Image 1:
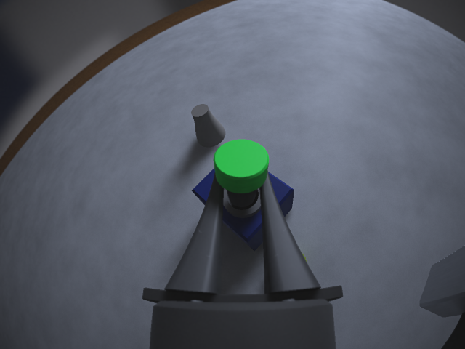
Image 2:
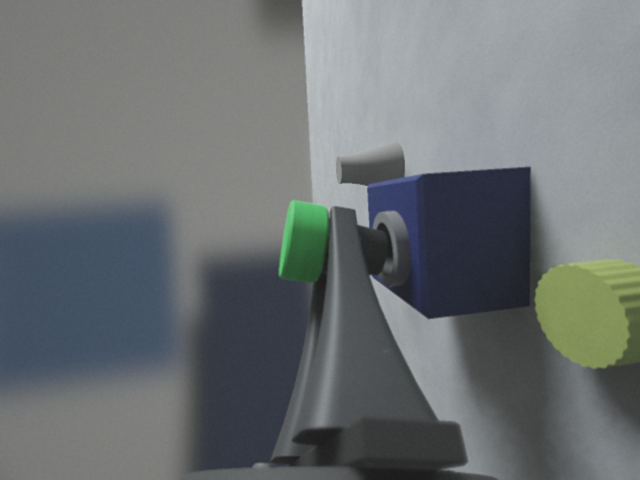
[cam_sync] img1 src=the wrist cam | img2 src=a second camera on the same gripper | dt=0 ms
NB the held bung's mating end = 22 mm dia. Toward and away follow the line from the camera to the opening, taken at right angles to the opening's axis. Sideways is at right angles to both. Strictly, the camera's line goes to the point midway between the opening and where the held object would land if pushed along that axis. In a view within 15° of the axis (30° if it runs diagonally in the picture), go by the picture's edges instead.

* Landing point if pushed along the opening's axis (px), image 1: (242, 197)
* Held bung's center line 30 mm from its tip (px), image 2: (306, 242)
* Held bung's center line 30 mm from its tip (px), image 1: (241, 166)
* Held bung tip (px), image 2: (378, 253)
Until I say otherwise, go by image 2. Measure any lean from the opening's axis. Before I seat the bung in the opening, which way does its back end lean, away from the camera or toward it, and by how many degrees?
Toward the camera, by 3 degrees.
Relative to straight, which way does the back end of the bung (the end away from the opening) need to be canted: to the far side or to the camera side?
Far side
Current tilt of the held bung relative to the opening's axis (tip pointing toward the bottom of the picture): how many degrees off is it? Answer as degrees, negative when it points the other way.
13
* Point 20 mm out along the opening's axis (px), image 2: (335, 253)
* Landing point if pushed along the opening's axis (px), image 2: (384, 252)
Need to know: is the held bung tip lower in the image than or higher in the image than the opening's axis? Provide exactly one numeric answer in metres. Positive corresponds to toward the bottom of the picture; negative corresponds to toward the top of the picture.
0.0014
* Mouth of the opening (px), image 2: (383, 249)
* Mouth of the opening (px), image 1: (242, 195)
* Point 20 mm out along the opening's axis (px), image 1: (237, 182)
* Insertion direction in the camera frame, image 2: [0.99, -0.09, 0.13]
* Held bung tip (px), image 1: (241, 195)
